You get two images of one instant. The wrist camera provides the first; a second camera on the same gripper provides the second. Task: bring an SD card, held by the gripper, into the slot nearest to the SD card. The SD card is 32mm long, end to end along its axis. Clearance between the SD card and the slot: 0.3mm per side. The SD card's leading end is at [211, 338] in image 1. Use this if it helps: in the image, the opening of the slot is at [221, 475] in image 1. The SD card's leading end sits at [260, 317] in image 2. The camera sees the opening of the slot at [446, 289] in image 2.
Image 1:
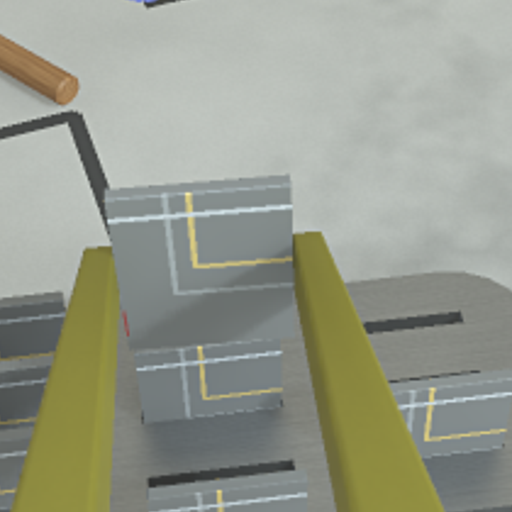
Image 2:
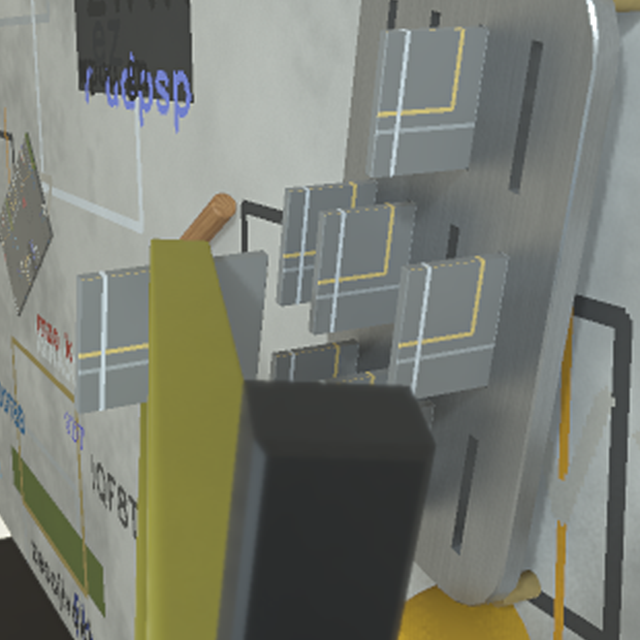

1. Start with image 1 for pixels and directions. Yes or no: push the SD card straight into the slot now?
No. Roll the SD card 3° counterclockwise, as seen from its back end. Then slide it straight in.
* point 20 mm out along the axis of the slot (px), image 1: [216, 406]
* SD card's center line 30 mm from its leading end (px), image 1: [198, 197]
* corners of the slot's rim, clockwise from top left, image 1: [147, 477], [293, 459], [295, 473], [148, 491]
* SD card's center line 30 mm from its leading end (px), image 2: [89, 344]
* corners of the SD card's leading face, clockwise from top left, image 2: [263, 249], [269, 255], [257, 382], [251, 375]
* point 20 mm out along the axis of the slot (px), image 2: [349, 303]
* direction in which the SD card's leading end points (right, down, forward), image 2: [0.92, -0.12, 0.36]
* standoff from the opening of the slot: 37.4 mm
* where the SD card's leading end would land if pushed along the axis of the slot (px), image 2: [446, 289]
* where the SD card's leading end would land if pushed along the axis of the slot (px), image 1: [221, 476]
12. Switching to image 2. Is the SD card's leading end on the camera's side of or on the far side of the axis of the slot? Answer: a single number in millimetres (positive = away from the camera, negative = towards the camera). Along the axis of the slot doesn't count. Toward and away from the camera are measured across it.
-0.2
